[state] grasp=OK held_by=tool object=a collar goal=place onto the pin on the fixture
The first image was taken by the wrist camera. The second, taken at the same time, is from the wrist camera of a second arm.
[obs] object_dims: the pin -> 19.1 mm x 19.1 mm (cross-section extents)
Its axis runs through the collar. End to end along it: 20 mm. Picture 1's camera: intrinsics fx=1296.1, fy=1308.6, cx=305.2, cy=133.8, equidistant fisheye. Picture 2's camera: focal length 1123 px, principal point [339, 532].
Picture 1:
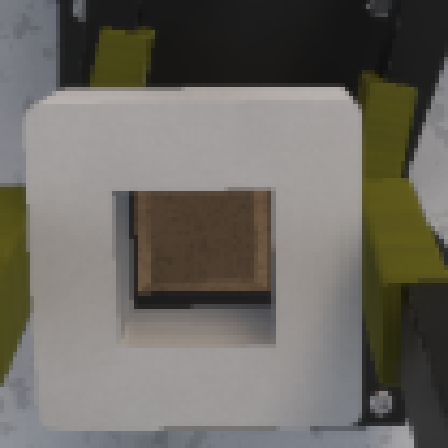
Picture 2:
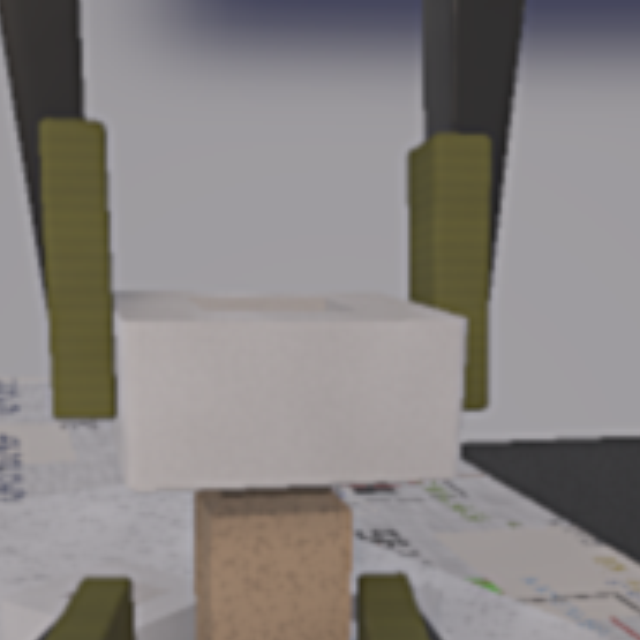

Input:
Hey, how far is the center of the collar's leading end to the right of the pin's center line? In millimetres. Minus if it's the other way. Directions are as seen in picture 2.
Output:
-0.1
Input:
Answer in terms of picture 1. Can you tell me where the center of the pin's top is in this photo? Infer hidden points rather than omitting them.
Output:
[202, 229]
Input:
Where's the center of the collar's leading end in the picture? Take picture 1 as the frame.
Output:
[201, 237]
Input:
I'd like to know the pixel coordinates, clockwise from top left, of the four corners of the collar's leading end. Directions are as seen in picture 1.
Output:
[48, 90], [349, 85], [350, 378], [60, 382]
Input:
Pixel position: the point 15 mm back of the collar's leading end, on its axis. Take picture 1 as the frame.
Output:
[196, 261]
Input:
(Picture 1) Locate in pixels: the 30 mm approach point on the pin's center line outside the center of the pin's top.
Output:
[192, 278]
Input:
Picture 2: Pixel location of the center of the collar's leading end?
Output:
[269, 450]
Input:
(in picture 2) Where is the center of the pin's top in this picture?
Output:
[269, 482]
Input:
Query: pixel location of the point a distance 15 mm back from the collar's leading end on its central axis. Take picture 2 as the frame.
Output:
[269, 341]
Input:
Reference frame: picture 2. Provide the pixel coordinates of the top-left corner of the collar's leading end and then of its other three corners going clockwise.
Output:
[108, 425], [373, 418], [463, 480], [127, 493]
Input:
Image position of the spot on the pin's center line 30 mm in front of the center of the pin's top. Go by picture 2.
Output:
[270, 260]
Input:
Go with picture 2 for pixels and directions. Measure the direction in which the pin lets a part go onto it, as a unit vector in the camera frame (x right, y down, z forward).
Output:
[-0.02, 0.96, 0.29]
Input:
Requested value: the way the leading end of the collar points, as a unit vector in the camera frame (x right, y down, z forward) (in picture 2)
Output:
[-0.02, 0.96, 0.29]
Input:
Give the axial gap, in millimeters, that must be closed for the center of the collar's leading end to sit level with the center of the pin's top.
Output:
4.4 mm
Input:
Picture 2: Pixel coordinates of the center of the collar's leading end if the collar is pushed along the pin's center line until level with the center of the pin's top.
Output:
[269, 481]
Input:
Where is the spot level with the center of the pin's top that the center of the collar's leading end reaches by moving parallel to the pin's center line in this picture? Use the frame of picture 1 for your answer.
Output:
[202, 231]
